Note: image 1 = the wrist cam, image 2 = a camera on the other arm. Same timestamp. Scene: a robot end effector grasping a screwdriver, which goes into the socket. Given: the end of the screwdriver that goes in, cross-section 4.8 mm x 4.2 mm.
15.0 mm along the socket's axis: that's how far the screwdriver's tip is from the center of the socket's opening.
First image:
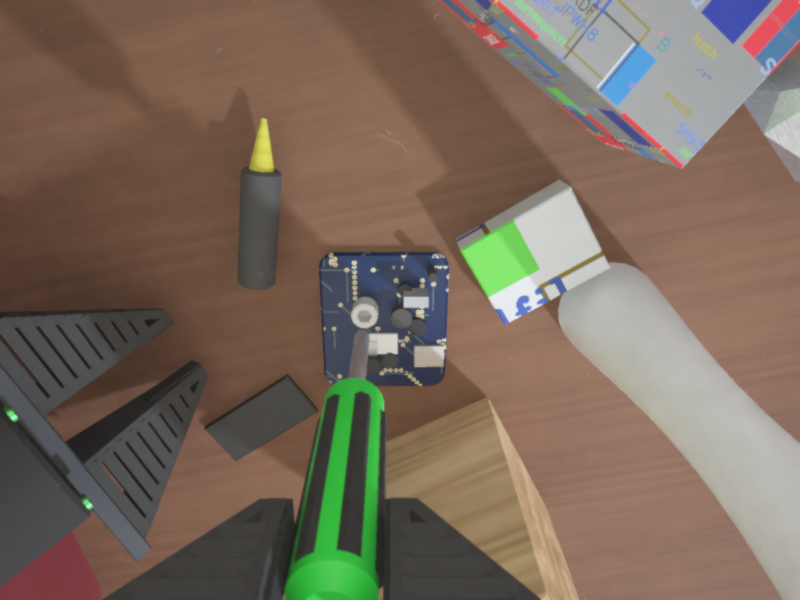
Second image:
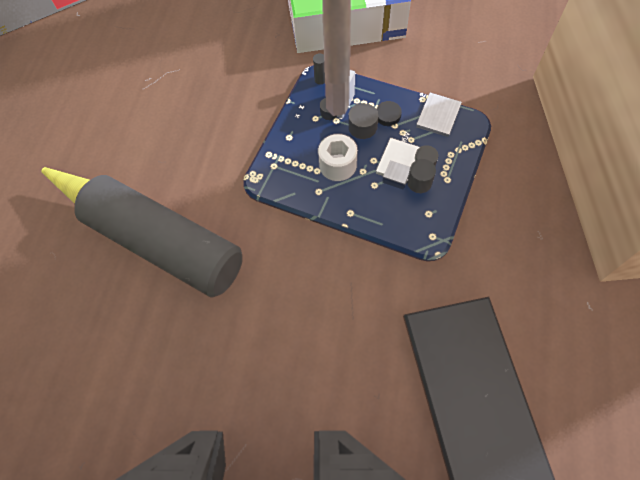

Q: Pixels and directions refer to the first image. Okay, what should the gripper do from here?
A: It's lined up and straight, so push it straight in.
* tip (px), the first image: (362, 335)
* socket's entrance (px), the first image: (364, 316)
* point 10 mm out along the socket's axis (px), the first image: (363, 328)
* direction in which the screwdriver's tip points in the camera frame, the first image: [0.00, -0.37, 0.93]
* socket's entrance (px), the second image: (337, 149)
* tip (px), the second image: (337, 108)
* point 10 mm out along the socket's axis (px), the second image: (337, 122)
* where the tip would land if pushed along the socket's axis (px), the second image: (338, 149)
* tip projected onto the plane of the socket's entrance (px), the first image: (364, 316)

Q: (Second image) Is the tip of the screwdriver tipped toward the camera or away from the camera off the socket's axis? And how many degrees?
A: 0°

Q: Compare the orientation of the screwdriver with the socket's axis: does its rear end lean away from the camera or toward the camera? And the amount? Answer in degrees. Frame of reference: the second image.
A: 0°
